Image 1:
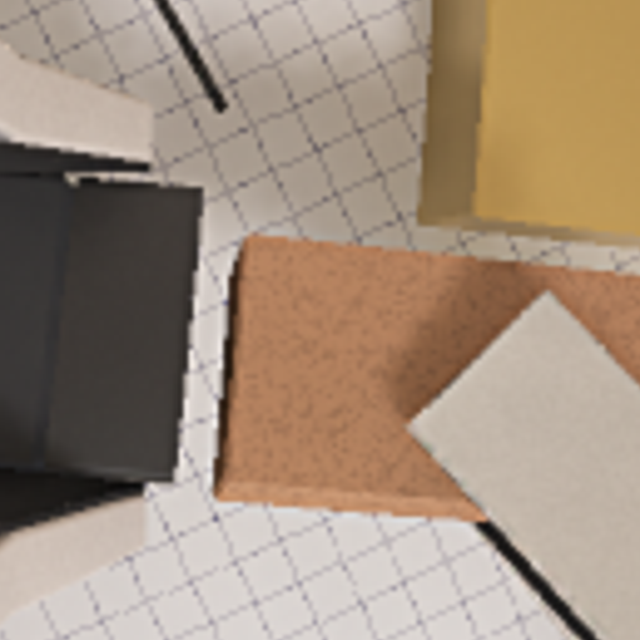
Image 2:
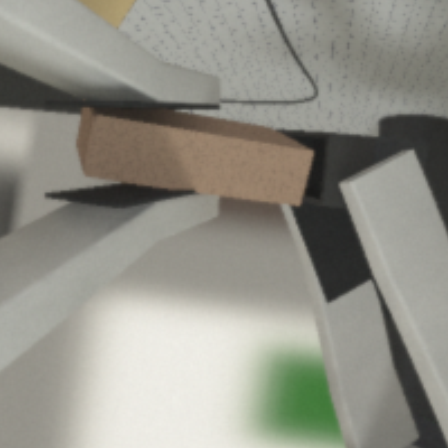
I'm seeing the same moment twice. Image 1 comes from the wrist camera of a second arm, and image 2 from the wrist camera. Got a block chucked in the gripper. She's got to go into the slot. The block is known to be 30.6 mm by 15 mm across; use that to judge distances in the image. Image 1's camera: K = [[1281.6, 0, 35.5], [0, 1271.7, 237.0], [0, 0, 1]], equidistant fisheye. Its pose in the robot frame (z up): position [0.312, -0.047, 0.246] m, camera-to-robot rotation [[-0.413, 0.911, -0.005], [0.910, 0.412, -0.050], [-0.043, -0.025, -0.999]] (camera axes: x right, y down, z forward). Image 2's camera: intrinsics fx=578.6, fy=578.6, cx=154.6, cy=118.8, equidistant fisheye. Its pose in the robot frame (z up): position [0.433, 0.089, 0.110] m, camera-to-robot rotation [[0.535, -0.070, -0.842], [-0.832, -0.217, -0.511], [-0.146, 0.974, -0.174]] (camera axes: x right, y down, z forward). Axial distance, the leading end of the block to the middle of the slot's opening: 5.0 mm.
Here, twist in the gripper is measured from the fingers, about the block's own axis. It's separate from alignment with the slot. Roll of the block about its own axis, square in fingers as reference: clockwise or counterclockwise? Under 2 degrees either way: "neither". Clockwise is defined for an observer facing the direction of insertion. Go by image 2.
clockwise

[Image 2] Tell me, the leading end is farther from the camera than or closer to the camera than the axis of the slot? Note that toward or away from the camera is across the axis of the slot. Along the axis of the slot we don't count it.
closer

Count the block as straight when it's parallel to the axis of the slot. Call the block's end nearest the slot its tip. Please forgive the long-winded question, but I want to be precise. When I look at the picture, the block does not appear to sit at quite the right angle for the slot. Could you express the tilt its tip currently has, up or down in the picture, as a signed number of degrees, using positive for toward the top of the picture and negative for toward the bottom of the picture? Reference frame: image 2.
-5°

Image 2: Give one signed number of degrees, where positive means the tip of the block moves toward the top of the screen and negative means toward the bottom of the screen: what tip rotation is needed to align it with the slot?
5

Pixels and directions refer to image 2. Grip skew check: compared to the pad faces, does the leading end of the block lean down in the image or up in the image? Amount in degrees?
9 degrees down

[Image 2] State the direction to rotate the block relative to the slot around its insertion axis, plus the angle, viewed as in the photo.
counterclockwise, 11°

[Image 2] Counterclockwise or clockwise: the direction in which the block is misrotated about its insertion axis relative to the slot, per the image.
clockwise
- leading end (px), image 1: (227, 369)
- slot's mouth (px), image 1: (189, 342)
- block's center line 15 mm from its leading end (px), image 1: (346, 380)
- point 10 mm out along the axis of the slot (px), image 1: (269, 349)
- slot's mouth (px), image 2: (296, 164)
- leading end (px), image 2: (285, 163)
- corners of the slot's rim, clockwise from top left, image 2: (275, 134), (325, 138), (320, 199), (271, 186)
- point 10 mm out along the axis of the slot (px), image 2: (265, 162)
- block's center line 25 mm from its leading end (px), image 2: (203, 150)
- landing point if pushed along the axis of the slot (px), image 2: (300, 164)
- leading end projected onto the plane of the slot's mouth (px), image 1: (186, 365)
